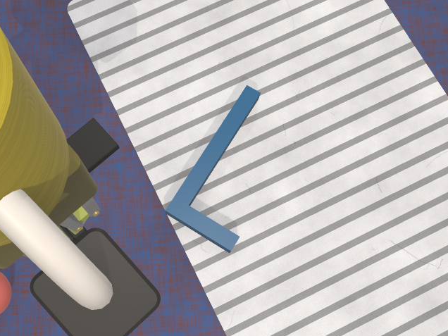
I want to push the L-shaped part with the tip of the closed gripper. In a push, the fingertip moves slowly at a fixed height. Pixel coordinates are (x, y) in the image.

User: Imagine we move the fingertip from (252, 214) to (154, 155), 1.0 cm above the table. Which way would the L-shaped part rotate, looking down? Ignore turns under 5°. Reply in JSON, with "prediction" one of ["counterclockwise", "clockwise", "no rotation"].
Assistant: {"prediction": "clockwise"}
